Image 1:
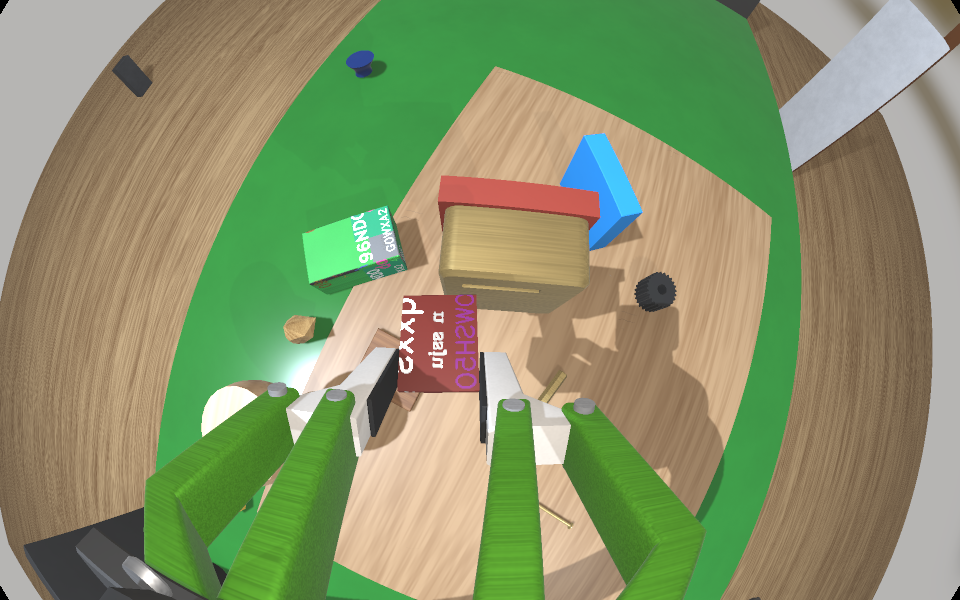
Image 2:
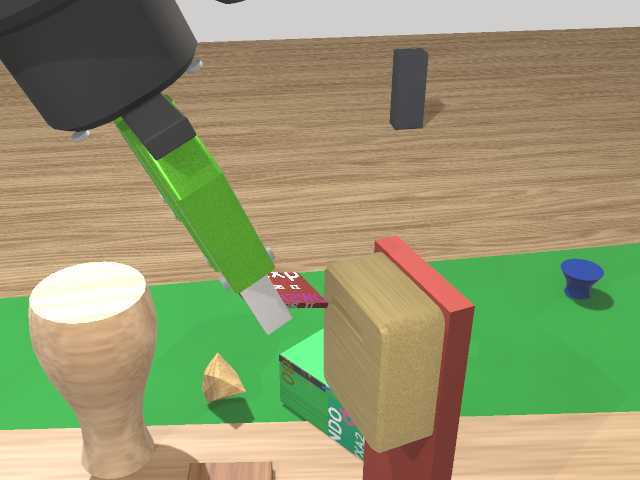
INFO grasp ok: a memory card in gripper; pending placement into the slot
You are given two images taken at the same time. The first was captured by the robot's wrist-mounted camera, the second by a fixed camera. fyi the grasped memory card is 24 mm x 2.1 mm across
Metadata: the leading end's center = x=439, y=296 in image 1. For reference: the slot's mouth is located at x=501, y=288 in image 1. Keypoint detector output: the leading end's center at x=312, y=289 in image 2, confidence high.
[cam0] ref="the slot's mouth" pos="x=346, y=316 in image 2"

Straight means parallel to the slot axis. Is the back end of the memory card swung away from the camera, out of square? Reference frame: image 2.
No
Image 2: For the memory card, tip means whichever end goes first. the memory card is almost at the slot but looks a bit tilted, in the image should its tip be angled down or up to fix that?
its tip should be angled up.
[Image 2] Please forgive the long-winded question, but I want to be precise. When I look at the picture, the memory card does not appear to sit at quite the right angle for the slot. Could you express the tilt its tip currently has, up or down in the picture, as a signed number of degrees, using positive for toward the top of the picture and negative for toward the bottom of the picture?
-11°
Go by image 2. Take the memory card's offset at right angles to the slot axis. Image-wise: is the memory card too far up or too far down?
Too far up
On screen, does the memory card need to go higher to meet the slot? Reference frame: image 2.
No
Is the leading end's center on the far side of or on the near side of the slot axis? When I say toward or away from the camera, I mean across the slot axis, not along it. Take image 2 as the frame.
Far side
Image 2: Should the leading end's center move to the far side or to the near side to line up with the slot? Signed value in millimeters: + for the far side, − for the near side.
-15.7
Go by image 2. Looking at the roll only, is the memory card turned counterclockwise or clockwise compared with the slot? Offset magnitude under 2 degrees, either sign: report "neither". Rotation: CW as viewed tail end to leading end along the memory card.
neither
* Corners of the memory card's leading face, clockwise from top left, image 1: x=403, y=295, x=476, y=294, x=476, y=297, x=404, y=298
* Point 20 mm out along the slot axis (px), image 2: x=294, y=330
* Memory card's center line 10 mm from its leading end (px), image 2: x=290, y=289
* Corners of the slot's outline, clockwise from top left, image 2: x=330, y=292, x=363, y=331, x=362, y=342, x=330, y=302
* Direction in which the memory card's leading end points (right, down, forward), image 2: [0.83, 0.04, 0.56]
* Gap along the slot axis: 4.3 mm
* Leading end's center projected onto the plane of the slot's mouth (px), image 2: x=322, y=287
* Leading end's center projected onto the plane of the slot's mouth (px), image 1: x=441, y=283
